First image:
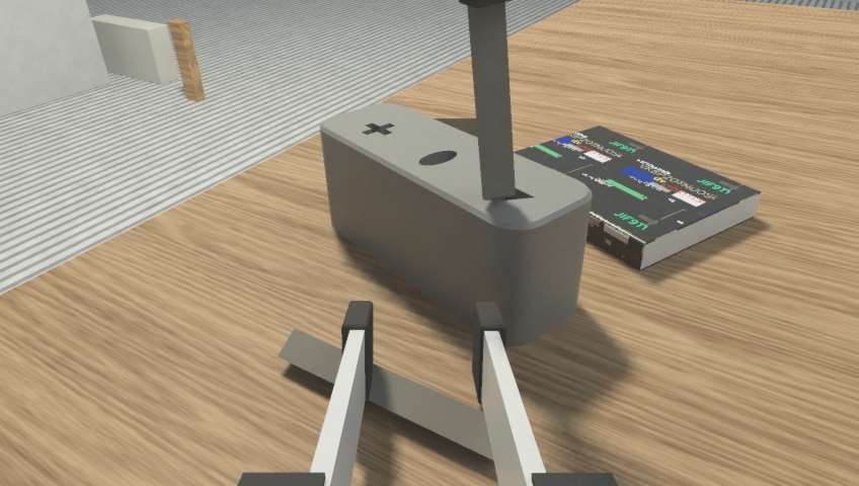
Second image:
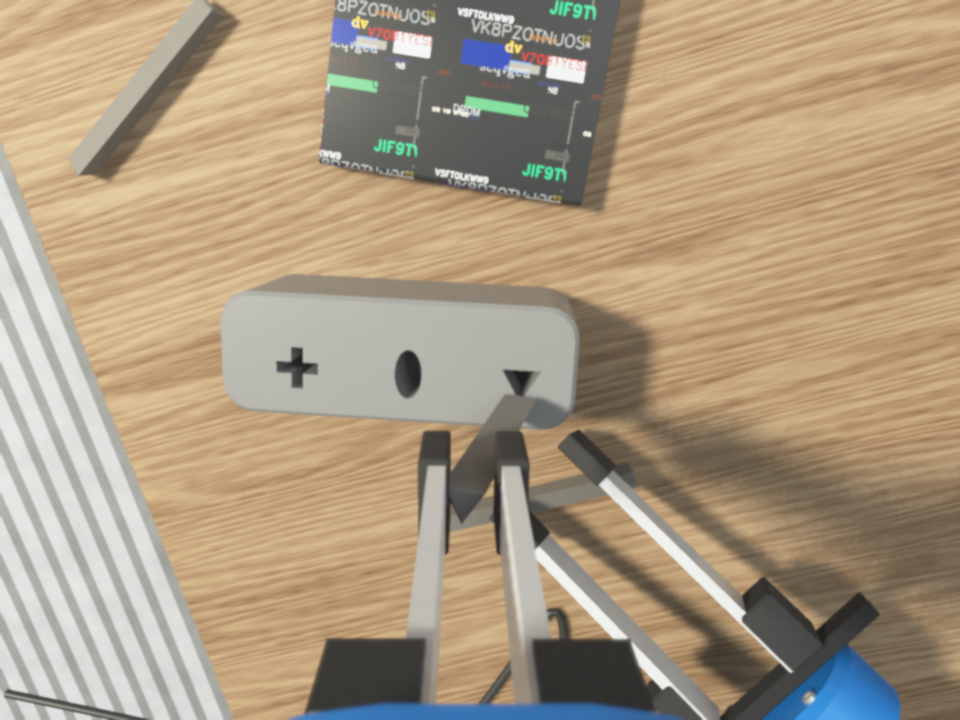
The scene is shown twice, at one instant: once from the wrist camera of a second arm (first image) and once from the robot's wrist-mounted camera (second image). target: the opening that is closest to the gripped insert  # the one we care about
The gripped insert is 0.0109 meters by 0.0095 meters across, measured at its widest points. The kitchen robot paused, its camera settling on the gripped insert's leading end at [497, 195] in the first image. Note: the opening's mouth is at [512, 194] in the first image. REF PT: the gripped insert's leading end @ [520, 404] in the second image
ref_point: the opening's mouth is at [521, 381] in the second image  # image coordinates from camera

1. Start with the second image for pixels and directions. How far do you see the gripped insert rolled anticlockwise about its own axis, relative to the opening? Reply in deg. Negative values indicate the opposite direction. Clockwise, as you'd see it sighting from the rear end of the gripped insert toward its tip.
-2
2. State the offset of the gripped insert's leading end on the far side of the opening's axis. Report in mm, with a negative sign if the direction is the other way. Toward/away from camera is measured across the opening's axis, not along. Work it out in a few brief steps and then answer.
The second image: tip at [520, 404], opening at [521, 381]
The first image: tip at [497, 195], opening at [512, 194]
Let g be the gap along the axis, d the offset away from the second image's camera, and s the offset to the right in the second image
s ≈ 0.2 mm
In the second image it looks 7.8 mm out along the axis: 0.26 g + 0.97 d = 7.8
In the first image it looks -0.9 mm out along the axis: 0.88 g - 0.35 d - 0.31 s = -0.9
Solving: g = 2.0 mm, d = 7.5 mm
Answer: 7.5
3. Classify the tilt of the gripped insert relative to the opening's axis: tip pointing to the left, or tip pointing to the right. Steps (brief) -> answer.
Tip at [520, 404]
50 mm back along its center line: [491, 453]
If it were straight, that would be at [517, 456]
The difference has a component of 26.7 px to the left
At about 3.6 px/mm, that's 26.7 / 3.6 = 7.4 mm
Its rear end leans asin(7.4 / 50) = 9° that way, so its tip points to the right
Answer: right
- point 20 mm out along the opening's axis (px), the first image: [515, 138]
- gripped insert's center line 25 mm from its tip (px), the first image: [492, 121]
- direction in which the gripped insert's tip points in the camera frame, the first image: [0.11, 0.90, 0.43]
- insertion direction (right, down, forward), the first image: [0.02, 0.84, 0.54]
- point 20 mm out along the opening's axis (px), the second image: [520, 397]
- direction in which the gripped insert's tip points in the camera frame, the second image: [0.21, -0.22, 0.95]
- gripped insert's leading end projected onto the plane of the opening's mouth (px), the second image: [520, 402]
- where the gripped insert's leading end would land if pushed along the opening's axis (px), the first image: [496, 201]
